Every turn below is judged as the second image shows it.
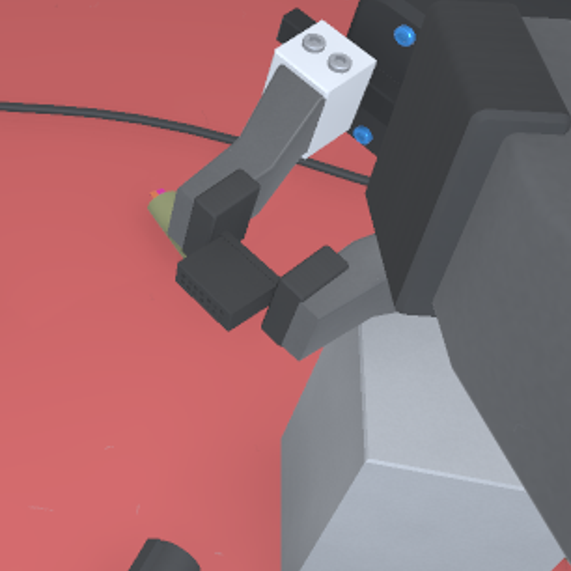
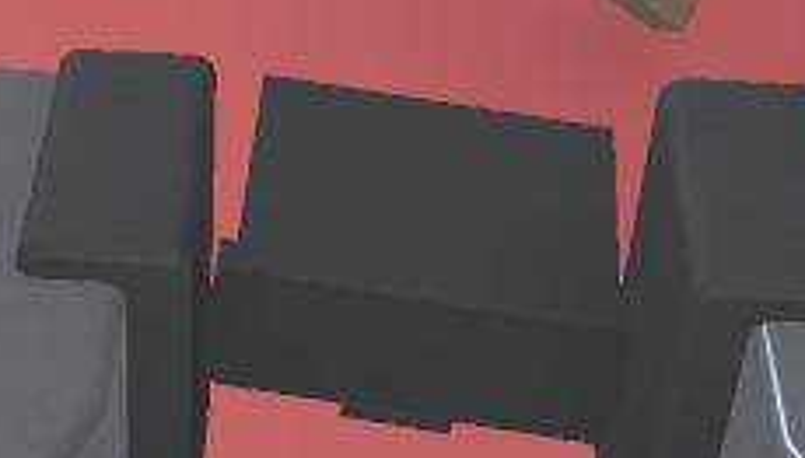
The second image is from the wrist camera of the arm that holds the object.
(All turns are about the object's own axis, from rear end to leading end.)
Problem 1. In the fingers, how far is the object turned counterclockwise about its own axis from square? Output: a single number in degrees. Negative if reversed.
-5.8
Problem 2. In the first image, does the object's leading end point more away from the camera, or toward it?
Toward
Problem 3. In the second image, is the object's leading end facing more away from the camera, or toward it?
Away
